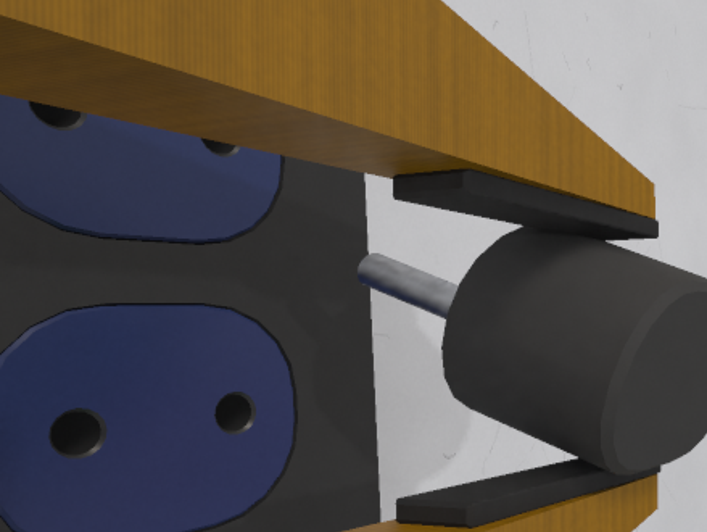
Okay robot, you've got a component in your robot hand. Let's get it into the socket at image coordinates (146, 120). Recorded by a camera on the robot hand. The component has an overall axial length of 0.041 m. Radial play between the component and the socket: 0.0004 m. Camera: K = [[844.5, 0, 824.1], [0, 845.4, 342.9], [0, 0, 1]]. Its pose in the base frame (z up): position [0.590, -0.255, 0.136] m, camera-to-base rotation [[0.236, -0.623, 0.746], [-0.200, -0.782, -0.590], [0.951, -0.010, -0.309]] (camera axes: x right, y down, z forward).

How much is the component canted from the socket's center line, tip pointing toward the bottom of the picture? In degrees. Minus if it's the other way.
-20
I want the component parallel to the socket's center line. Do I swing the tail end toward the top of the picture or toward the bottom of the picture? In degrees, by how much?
Up, 20 degrees
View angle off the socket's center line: 35 degrees
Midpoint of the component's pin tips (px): [425, 273]
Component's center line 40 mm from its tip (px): [678, 375]
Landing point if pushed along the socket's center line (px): [275, 280]
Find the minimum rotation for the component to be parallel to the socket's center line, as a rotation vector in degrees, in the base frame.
[-17, 11, 0]
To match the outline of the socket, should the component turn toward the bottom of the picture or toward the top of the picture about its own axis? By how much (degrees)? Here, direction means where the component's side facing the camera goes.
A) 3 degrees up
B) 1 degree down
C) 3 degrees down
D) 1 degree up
C
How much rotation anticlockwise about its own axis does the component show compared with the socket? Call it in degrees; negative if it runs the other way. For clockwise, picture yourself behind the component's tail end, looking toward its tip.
-3
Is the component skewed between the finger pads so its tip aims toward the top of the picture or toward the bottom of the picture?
Up
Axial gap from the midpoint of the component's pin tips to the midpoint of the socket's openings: 27 mm
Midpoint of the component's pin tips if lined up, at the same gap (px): [310, 99]
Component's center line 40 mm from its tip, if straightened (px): [691, 262]
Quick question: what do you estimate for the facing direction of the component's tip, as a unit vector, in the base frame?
[0.19, 0.29, -0.94]
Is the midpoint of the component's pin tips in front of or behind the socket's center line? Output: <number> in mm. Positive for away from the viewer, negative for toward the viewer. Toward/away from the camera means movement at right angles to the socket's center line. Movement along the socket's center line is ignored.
+13
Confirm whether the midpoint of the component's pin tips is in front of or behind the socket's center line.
Behind
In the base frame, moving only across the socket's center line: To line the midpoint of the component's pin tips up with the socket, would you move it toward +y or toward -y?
+y
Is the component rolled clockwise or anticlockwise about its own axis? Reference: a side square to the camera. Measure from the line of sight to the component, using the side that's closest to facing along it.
Anticlockwise
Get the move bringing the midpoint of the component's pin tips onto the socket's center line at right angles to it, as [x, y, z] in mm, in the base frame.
[-1.8, 25.6, 0.0]
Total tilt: 20 degrees
